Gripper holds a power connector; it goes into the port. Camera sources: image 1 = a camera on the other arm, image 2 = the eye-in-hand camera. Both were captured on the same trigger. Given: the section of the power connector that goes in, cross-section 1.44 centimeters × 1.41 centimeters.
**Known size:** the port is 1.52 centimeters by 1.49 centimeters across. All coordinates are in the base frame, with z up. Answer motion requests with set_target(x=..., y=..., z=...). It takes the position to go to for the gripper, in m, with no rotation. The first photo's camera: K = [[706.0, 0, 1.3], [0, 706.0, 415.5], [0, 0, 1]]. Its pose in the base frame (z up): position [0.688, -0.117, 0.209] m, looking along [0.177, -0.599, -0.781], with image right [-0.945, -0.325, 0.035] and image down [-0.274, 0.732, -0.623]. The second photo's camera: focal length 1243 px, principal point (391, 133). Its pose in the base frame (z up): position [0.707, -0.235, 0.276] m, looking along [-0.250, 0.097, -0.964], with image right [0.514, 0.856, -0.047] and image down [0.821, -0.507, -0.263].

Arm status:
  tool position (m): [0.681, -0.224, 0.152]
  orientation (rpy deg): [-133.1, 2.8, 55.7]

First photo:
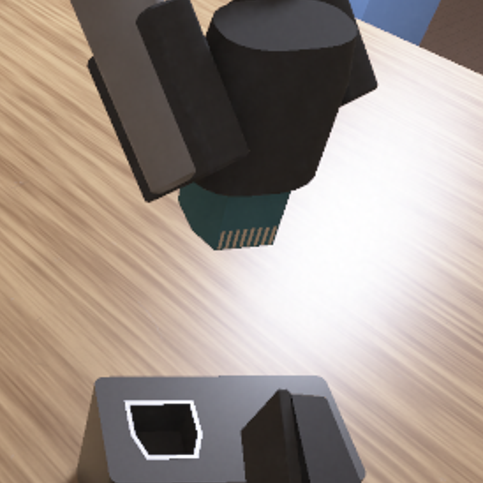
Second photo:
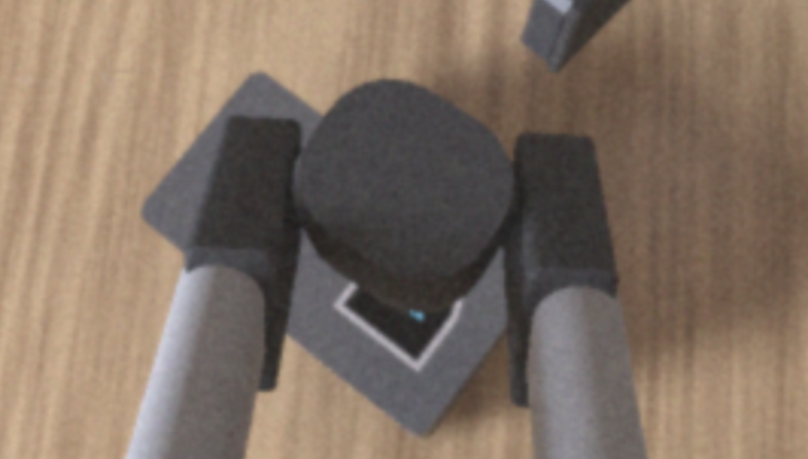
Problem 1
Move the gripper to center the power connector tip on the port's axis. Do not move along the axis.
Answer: set_target(x=0.680, y=-0.225, z=0.152)
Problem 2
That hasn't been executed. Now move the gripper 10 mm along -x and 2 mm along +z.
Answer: set_target(x=0.671, y=-0.224, z=0.154)
